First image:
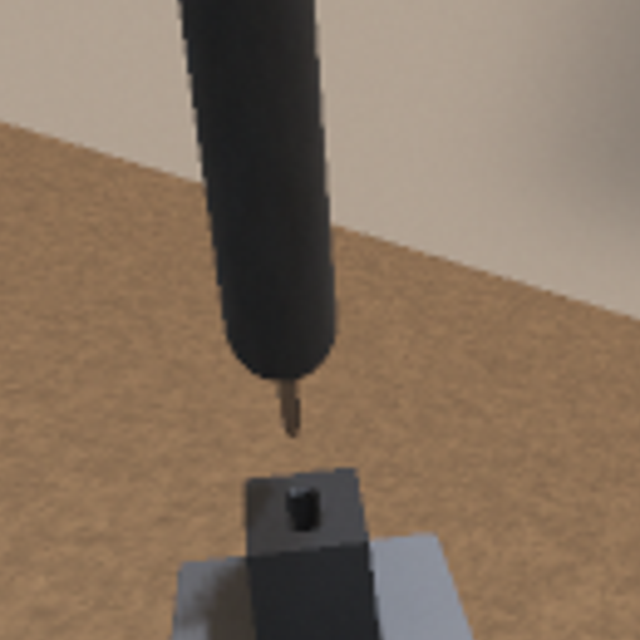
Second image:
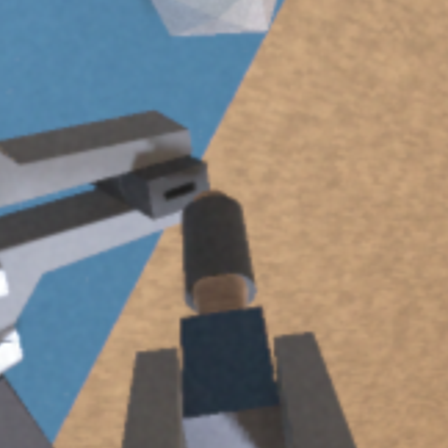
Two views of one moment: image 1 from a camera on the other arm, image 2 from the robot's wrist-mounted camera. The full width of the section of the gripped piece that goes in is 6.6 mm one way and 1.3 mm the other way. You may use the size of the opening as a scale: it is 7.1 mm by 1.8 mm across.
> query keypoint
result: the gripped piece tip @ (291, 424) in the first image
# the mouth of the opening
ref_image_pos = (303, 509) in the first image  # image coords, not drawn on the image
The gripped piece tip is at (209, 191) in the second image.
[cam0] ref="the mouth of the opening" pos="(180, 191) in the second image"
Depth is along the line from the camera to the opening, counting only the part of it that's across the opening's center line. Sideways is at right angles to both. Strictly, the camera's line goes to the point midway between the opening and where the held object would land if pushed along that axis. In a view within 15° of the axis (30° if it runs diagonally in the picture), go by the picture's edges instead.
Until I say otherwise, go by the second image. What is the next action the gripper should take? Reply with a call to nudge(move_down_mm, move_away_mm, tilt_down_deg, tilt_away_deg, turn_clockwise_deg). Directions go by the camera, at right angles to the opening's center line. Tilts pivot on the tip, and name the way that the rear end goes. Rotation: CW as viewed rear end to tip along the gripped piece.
nudge(2.6, -2.9, -19, 23, 1)
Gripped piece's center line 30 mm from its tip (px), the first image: (257, 104)
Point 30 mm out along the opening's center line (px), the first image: (255, 87)
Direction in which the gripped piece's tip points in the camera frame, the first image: [0.03, 0.65, 0.76]
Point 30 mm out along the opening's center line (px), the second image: (264, 234)
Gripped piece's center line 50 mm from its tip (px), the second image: (222, 311)
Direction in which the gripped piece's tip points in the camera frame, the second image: [-0.12, -0.39, 0.91]
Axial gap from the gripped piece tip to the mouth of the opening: 5.0 mm
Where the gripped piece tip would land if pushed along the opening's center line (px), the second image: (196, 184)
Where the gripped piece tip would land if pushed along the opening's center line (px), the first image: (298, 488)
